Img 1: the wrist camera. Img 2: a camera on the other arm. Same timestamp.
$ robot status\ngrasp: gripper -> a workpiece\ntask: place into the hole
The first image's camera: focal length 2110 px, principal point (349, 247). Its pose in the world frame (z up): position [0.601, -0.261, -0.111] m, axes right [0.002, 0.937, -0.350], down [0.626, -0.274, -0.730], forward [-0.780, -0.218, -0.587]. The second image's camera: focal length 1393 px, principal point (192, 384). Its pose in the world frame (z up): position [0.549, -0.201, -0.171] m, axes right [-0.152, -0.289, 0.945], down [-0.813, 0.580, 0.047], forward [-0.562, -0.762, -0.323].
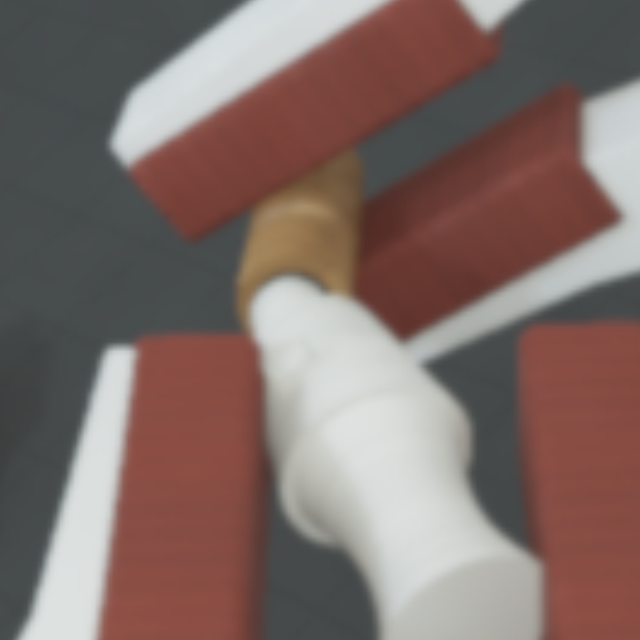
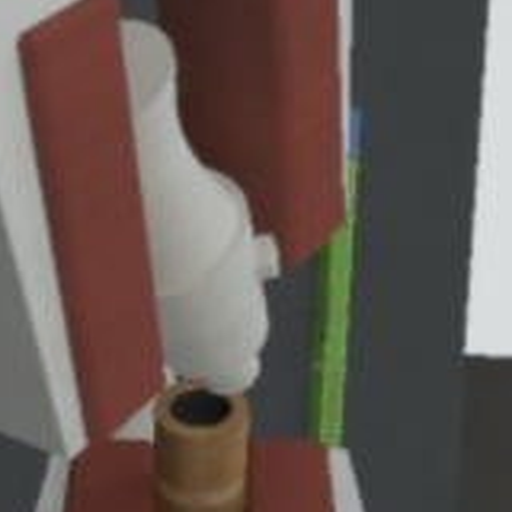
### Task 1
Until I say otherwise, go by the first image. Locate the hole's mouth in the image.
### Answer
(294, 305)

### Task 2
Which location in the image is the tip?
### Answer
(284, 307)

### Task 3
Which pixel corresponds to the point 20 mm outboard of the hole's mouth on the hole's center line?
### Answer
(272, 447)

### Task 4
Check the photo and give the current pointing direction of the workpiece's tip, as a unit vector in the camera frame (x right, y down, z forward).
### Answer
[-0.34, -0.53, 0.78]

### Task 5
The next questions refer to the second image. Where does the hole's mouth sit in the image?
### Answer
(200, 407)

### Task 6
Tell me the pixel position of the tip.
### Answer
(230, 371)

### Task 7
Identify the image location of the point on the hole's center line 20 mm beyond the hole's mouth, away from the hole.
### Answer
(202, 232)

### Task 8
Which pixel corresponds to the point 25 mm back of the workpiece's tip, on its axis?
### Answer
(147, 195)

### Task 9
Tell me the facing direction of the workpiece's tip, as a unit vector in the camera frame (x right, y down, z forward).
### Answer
[0.29, 0.56, 0.77]

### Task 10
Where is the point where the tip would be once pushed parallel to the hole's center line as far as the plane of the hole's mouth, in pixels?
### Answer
(229, 419)

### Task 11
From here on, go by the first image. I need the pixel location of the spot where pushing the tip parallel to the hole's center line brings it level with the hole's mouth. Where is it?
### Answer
(290, 269)

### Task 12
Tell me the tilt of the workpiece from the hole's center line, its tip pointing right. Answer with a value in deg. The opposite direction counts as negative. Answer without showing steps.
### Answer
-24

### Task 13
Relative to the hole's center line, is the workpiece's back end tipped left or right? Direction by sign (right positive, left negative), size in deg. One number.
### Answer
+24

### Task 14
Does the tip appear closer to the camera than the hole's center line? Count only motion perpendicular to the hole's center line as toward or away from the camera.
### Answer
Yes

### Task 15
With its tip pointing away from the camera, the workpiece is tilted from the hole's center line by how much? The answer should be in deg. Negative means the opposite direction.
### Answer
-1

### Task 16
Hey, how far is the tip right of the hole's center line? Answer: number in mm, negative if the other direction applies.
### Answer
-0.7
